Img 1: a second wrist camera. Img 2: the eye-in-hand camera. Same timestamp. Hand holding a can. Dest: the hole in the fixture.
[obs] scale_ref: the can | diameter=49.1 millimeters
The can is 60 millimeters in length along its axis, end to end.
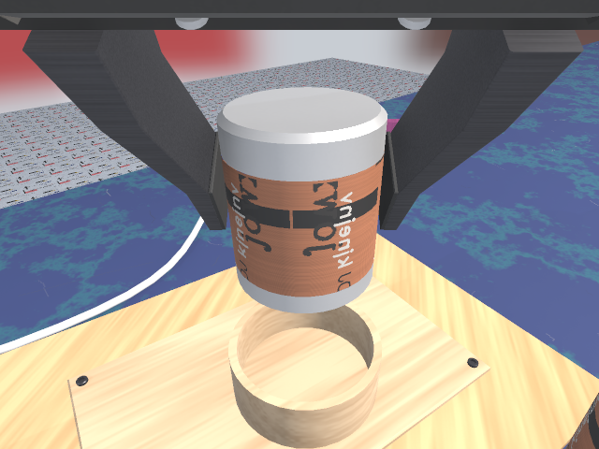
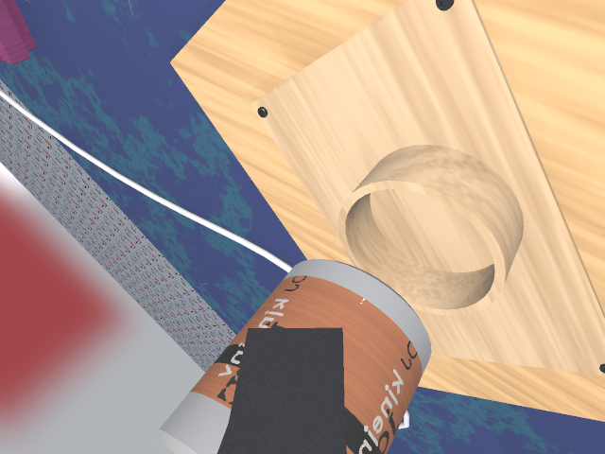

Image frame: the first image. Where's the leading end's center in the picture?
(304, 269)

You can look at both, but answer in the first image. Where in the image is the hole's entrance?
(305, 340)

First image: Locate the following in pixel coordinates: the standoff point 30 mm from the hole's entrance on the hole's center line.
(304, 282)

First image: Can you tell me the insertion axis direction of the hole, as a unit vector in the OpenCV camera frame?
[0.01, 0.85, 0.53]

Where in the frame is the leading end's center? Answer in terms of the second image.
(356, 314)

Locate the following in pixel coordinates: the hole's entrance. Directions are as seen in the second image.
(412, 253)

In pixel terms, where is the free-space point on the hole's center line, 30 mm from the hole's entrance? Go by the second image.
(373, 316)

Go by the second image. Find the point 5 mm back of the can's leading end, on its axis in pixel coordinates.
(348, 326)

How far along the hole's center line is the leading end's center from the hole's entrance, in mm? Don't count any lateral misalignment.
32.1 mm

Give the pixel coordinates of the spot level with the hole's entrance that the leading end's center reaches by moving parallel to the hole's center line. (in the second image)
(399, 248)

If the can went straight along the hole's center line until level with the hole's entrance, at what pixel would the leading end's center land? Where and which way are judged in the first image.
(305, 331)

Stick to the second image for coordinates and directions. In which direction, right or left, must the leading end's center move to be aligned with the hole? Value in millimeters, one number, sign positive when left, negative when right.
-4.7

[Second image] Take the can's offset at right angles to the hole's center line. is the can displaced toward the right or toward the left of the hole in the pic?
toward the left

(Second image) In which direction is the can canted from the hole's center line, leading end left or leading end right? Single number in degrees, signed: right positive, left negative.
-1

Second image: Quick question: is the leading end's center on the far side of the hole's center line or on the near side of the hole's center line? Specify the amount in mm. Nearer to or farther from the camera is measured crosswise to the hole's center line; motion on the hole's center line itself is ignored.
far side, 1.3 mm

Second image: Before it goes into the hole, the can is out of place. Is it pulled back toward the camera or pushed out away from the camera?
Pushed out

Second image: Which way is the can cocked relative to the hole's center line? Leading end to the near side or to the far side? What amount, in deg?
0°
